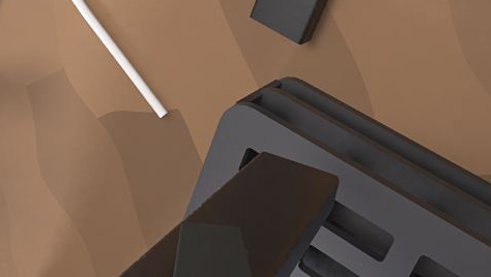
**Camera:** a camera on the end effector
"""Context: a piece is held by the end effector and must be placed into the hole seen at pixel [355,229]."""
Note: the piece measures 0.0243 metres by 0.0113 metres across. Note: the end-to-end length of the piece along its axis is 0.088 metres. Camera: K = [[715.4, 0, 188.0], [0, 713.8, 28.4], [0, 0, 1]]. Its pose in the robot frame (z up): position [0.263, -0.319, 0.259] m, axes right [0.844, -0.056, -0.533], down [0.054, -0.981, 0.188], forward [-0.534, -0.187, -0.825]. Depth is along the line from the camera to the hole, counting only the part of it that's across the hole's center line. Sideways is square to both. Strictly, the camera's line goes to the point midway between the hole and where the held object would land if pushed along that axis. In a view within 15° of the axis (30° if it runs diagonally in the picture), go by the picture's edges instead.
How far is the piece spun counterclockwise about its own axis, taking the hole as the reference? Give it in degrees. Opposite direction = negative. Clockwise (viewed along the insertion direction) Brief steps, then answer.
Across its leading end, its midline runs from (256, 167) to (336, 194)
Matched to the hole, that would run from (258, 160) to (333, 202)
So it's rolled about 11° counterclockwise
=> 11
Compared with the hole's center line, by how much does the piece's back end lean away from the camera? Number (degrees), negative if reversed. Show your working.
If it were straight, the piece would be seen about 33° from end-on
It's seen about 23° from end-on
Its back end leans 33 - 23 = 10° closer to the camera, so its leading end points farther from the camera
=> -10
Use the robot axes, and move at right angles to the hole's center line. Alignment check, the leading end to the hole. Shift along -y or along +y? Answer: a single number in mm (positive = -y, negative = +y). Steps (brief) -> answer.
Move right ≈ 23.1 mm, along [0.78, -0.63, 0.00]
Move farther from the camera ≈ 21.1 mm, along [-0.63, -0.78, 0.00]
y: 23.1 × -0.63 + 21.1 × -0.78 = -31.0 mm
=> 31.0
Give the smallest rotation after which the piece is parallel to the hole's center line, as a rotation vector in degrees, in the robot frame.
[5, -9, 0]
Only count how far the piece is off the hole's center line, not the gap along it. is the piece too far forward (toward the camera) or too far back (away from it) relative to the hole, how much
too far forward, 21.1 mm
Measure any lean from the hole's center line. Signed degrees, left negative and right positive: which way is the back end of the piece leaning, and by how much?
+4°
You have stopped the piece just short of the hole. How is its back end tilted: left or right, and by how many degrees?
Right, 4°
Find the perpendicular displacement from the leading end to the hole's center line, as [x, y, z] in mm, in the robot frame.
[4.7, -30.9, 0.0]
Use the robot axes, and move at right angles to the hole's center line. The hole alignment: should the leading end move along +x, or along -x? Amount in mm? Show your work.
Move right ≈ 23.1 mm, along [0.78, -0.63, 0.00]
Move farther from the camera ≈ 21.1 mm, along [-0.63, -0.78, 0.00]
x: 23.1 × 0.78 + 21.1 × -0.63 = 4.7 mm
=> +x, 4.7 mm
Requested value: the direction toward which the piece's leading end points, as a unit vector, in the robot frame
[-0.16, -0.09, -0.98]
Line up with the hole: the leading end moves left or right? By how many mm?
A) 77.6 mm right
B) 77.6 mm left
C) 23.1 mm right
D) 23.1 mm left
C
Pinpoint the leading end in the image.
(295, 180)
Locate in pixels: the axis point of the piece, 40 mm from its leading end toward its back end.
(252, 230)
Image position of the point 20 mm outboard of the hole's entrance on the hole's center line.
(333, 256)
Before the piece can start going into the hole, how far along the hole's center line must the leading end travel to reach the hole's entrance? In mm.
36.7 mm
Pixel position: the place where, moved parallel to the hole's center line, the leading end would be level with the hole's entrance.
(340, 140)
